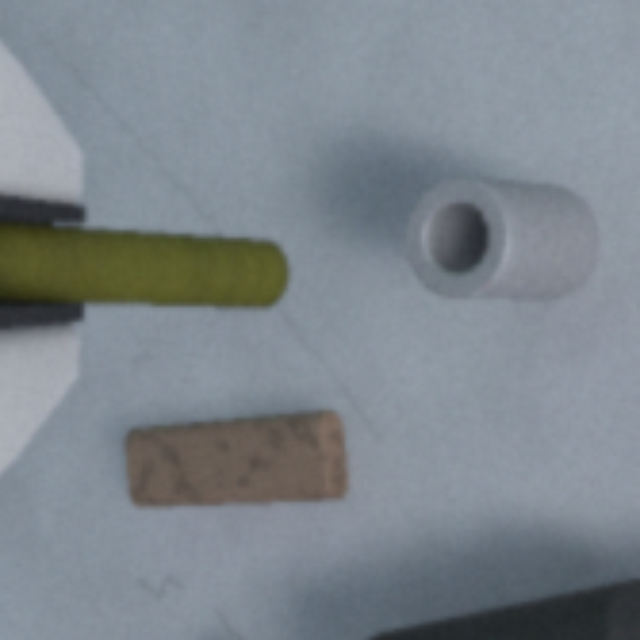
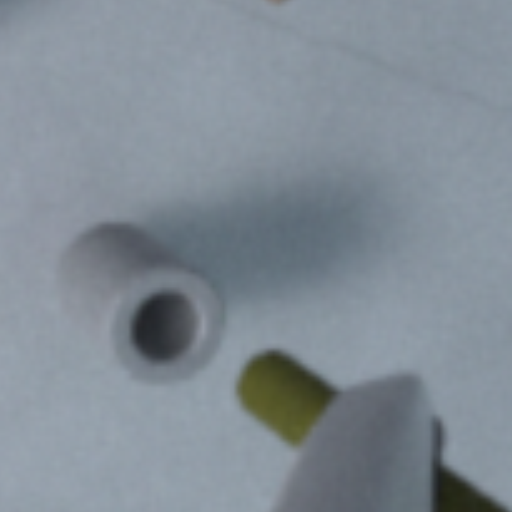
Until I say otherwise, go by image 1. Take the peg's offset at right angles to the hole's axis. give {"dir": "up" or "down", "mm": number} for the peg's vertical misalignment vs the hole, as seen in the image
{"dir": "down", "mm": 5}
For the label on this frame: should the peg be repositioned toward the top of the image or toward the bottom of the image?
Top
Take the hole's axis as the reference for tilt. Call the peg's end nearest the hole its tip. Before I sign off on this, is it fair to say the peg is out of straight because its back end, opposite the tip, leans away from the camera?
Yes
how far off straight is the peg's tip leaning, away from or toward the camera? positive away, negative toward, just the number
-2°
